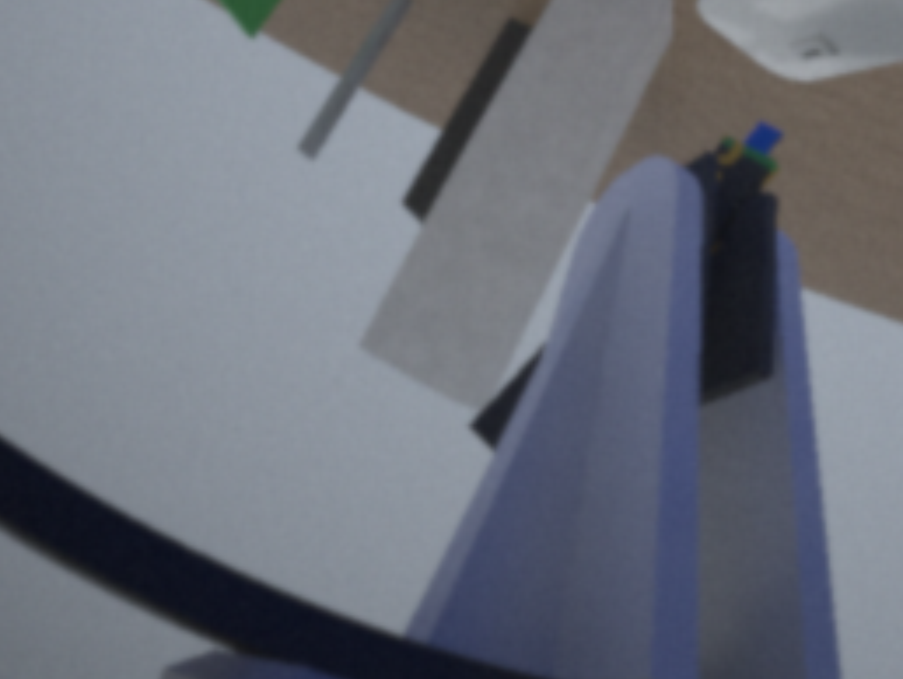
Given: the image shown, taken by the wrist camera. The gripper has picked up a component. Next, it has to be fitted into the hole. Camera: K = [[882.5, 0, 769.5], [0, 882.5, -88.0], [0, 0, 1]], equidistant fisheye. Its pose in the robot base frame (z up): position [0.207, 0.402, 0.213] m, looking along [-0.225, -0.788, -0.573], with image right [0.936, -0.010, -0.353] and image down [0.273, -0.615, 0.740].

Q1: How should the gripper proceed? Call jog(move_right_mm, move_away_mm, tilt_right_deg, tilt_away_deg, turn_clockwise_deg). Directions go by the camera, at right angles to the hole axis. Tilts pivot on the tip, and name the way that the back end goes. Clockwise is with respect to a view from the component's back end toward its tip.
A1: jog(1.2, -1.8, 15, -3, -28)

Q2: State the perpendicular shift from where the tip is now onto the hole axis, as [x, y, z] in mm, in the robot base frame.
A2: [1.4, 1.6, 0.0]

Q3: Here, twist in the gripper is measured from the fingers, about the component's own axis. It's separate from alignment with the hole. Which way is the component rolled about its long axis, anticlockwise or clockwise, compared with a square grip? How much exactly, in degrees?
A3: Can't tell exactly from this view: probably between 74 degrees clockwise and 19 degrees clockwise. A closer look or another angle would help.

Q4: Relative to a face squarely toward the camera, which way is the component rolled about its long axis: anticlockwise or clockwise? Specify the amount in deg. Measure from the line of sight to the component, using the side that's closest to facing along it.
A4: Unclear from this view: probably between 12 degrees clockwise and 42 degrees anticlockwise. A closer look or another angle would help.

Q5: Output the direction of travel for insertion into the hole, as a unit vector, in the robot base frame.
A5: [0.00, 0.00, -1.00]

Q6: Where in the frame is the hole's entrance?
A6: (810, 53)

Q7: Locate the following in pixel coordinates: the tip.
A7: (772, 127)

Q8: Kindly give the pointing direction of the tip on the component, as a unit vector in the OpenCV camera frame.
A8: [0.59, -0.64, 0.49]

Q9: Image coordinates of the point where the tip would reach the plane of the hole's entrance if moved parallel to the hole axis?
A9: (801, 56)
